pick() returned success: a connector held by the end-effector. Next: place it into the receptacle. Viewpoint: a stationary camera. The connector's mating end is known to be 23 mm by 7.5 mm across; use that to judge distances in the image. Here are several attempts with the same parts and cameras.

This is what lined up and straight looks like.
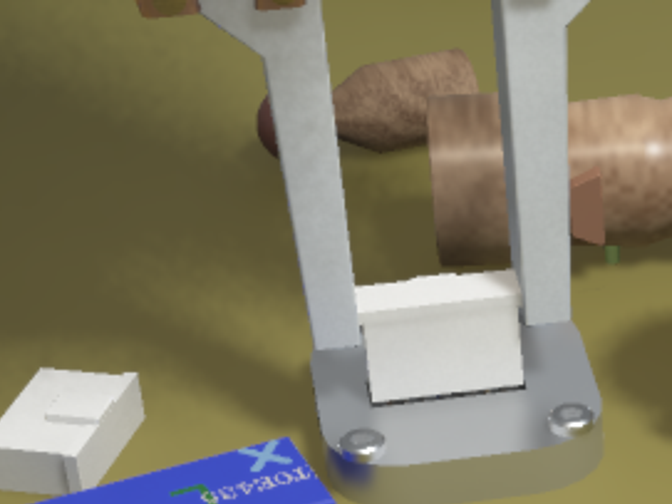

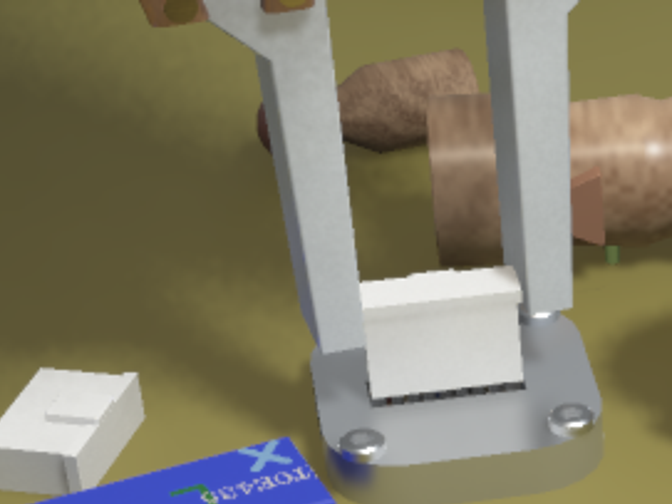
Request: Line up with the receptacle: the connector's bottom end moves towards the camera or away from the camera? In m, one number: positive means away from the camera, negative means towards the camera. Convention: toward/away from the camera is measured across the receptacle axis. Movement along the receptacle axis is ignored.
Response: -0.0003

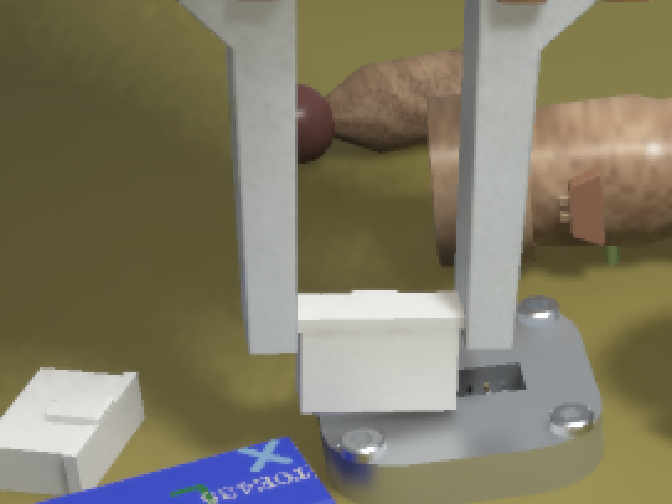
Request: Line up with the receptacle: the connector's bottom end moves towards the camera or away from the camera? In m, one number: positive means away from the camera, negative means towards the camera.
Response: +0.0070

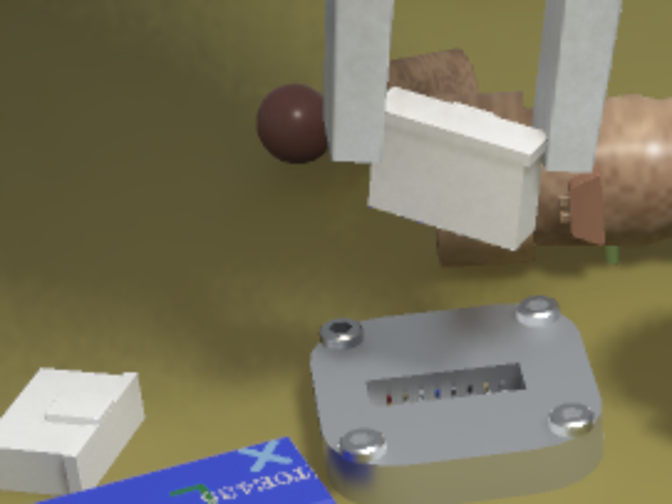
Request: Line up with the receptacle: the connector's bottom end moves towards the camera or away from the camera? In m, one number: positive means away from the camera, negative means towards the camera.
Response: +0.0044

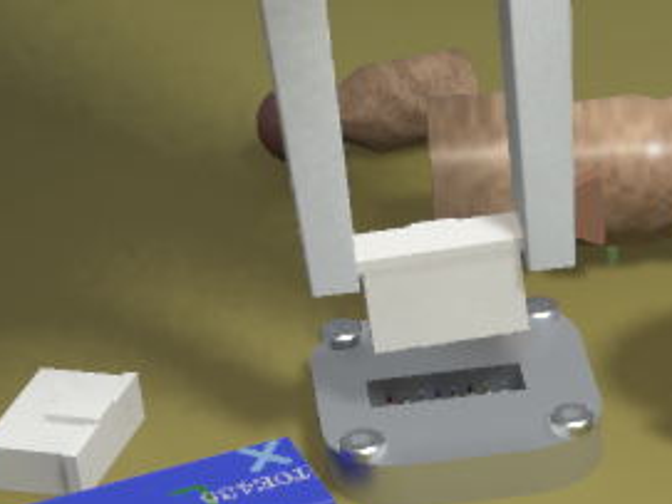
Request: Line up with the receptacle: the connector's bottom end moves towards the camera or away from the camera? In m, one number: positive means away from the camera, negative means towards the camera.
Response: +0.0048

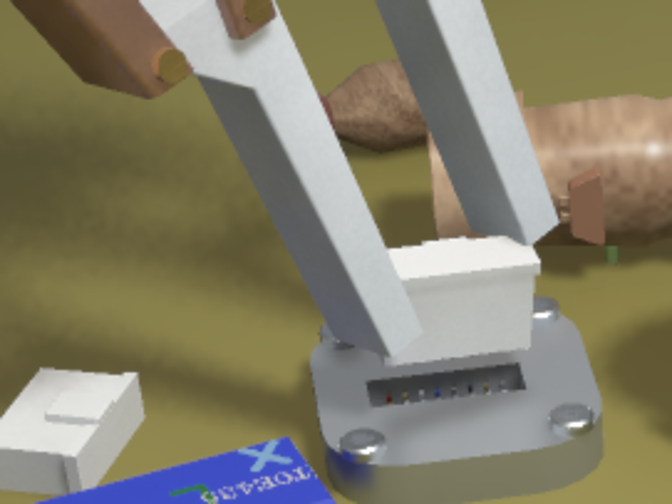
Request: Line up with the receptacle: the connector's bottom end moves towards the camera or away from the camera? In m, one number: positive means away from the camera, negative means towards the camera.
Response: -0.0026

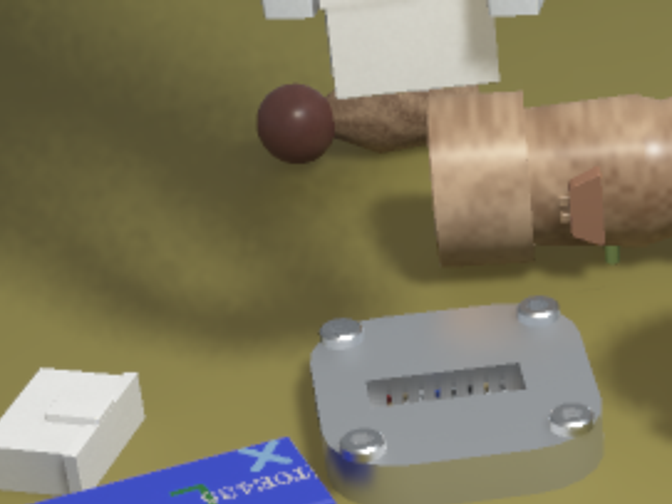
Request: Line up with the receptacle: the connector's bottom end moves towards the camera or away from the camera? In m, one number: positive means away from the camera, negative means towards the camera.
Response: +0.0003

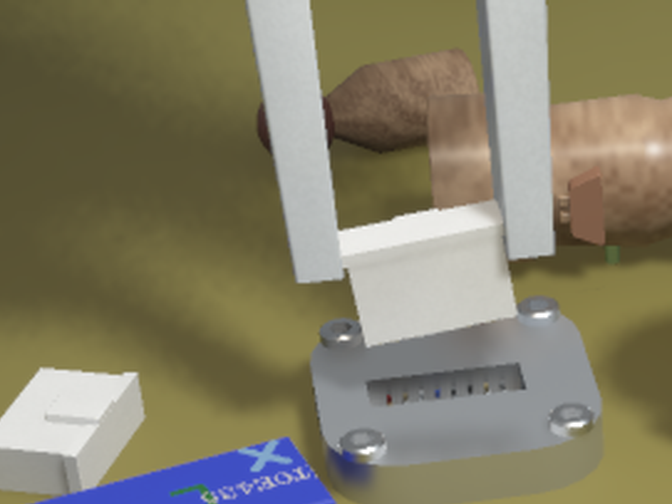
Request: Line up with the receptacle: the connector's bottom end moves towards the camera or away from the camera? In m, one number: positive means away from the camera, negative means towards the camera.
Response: 0.0000
